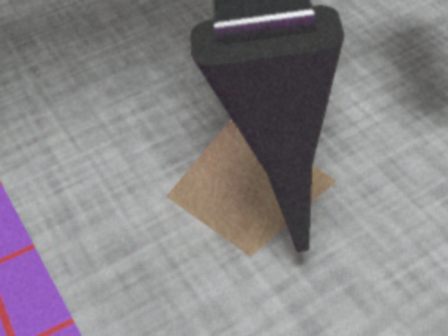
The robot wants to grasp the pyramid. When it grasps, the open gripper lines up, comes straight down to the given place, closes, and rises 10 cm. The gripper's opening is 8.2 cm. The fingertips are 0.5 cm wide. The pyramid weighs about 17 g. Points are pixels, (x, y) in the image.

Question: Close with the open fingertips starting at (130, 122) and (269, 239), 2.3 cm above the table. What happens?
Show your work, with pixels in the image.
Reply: Way in: clear.
Between the pads: nothing. They close 0.8 cm to the side of it.
Answer: The fingers miss it, and close on air.
